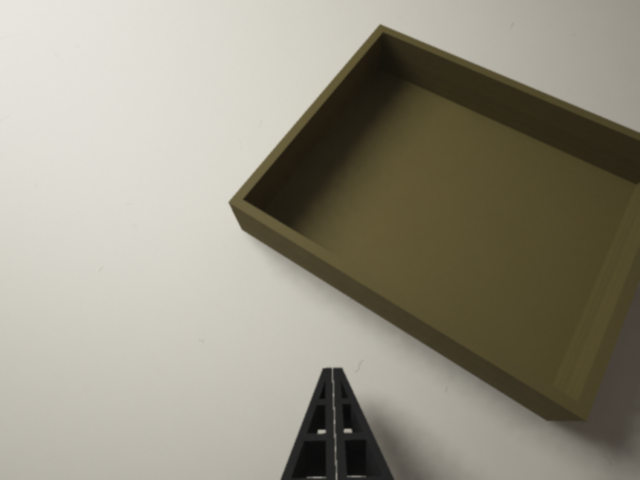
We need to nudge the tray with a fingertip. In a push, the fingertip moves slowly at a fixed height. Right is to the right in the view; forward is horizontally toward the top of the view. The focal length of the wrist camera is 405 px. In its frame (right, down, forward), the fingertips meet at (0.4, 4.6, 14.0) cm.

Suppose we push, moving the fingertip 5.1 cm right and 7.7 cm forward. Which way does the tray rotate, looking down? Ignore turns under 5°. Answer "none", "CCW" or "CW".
none

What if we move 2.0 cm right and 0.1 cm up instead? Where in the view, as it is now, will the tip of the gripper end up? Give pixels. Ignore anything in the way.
(390, 373)
